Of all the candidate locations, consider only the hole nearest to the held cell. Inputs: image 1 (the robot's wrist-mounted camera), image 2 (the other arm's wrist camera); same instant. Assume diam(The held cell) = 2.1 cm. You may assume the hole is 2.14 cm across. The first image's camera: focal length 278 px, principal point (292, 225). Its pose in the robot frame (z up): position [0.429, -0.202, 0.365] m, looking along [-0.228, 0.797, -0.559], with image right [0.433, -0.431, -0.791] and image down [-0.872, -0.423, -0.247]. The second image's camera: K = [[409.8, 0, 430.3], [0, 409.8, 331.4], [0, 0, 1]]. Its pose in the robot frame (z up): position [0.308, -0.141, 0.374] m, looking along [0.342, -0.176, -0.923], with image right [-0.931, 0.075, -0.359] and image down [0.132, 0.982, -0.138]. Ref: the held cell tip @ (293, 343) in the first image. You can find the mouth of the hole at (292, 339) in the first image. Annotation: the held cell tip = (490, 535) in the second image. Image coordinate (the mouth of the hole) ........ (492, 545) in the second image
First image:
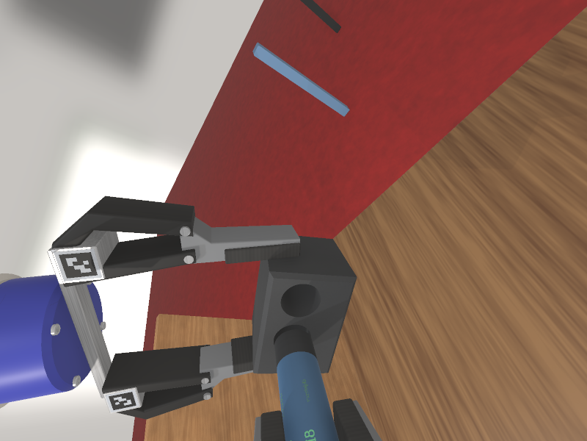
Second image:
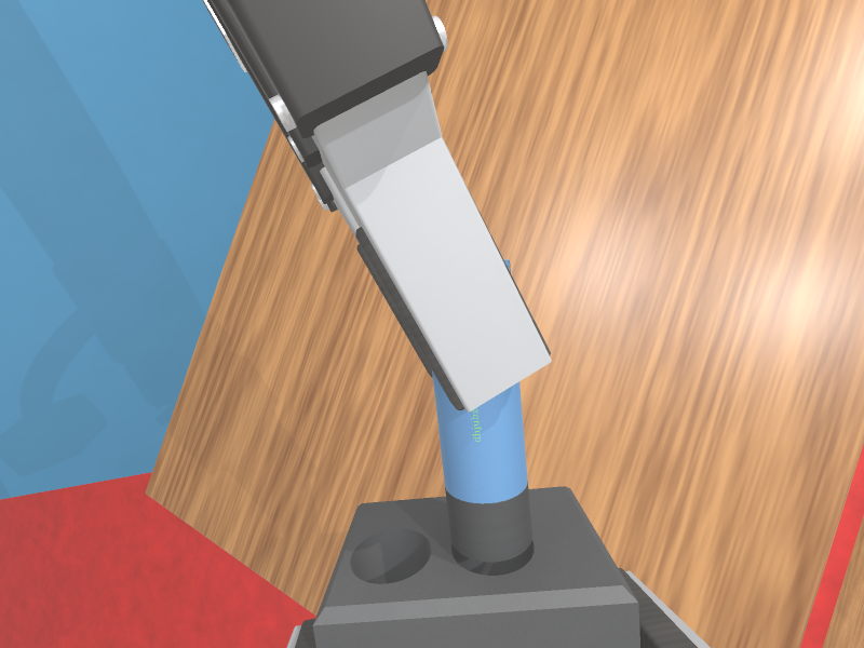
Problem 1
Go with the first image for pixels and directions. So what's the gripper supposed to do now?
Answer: It's lined up and straight, so guide it straight in.
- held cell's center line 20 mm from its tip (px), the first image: (299, 375)
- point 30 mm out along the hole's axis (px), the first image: (301, 389)
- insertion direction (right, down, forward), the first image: [-0.14, -0.40, 0.91]
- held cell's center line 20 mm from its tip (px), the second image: (483, 462)
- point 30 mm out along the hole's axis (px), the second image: (481, 436)
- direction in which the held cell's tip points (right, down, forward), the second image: [0.11, 0.99, 0.13]
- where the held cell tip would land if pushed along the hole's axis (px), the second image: (491, 545)
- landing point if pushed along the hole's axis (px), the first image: (292, 339)
